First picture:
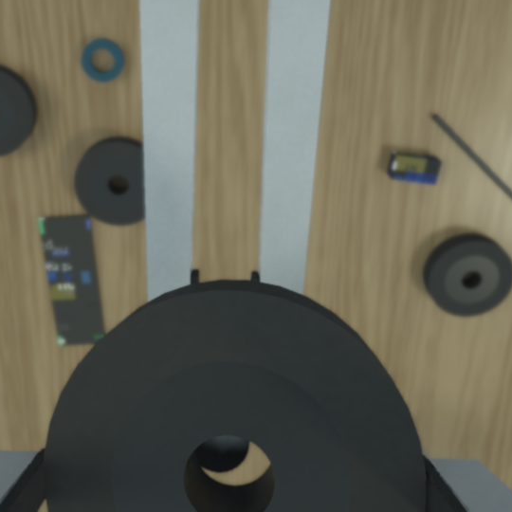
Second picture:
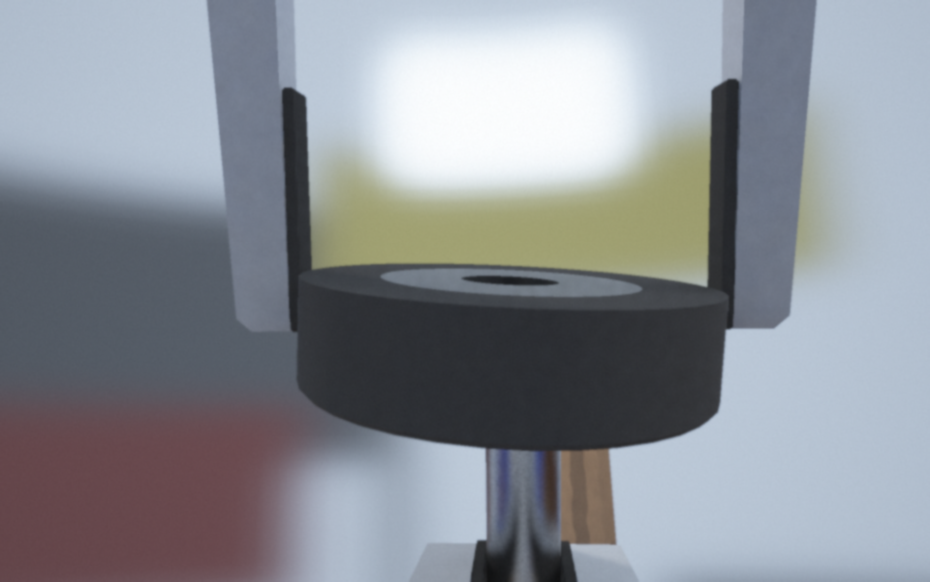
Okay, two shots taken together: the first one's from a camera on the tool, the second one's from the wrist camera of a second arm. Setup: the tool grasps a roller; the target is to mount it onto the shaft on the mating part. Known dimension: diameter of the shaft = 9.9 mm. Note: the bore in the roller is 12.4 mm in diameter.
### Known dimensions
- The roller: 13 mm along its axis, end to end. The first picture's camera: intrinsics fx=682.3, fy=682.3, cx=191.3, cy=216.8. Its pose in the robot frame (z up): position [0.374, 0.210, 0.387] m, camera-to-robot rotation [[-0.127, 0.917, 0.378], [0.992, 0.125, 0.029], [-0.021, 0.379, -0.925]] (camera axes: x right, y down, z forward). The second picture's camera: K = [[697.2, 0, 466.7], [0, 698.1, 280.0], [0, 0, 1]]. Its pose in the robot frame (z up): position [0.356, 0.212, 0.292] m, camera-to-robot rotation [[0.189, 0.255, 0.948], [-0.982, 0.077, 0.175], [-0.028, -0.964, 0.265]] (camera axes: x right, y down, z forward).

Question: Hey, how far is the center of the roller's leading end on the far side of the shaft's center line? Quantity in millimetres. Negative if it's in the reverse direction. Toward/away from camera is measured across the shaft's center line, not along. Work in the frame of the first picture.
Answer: -1.5

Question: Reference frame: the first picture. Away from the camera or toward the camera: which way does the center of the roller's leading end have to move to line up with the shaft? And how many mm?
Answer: away, 1.5 mm

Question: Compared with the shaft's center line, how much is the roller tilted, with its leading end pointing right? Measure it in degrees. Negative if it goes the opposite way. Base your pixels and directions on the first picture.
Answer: 3

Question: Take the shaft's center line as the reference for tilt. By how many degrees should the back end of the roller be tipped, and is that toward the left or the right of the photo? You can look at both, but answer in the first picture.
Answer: 3°, toward the right.
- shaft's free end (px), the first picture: (219, 443)
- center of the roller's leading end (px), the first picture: (233, 445)
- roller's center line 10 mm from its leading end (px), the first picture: (230, 470)
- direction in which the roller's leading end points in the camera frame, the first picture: [0.11, -0.03, 0.99]
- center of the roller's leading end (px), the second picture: (505, 384)
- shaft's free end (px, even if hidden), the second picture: (522, 417)
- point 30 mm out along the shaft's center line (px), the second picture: (521, 186)
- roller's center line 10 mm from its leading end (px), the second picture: (508, 306)
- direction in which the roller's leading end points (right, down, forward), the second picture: [-0.04, 0.99, 0.10]
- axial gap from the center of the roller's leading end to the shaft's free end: 4.8 mm
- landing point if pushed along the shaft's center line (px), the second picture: (505, 421)
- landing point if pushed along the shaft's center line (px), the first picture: (233, 434)

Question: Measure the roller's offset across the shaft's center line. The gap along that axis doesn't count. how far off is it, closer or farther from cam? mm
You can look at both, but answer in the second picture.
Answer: closer, 1.5 mm

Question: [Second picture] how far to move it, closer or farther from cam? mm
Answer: farther, 1.5 mm
